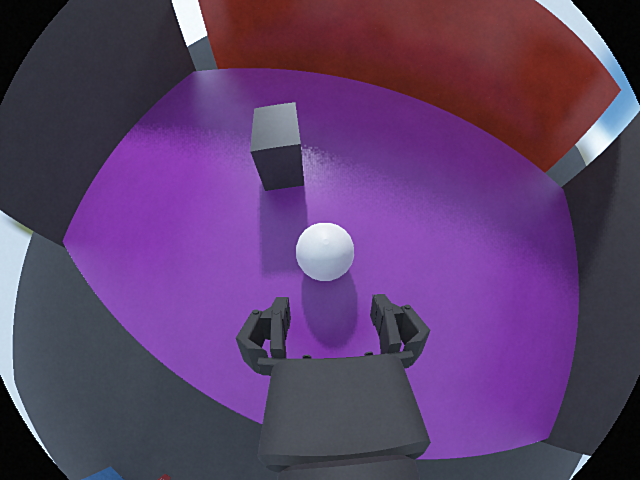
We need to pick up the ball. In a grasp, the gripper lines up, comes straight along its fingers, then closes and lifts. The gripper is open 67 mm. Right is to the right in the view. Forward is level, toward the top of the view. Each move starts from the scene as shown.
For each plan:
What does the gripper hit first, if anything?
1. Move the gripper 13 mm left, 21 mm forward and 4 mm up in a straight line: Nothing
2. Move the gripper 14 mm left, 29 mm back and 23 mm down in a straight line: Nothing
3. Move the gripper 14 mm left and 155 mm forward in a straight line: The plastic block
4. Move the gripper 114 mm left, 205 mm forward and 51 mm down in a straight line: The ball
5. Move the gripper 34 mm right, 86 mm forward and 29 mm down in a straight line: The ball
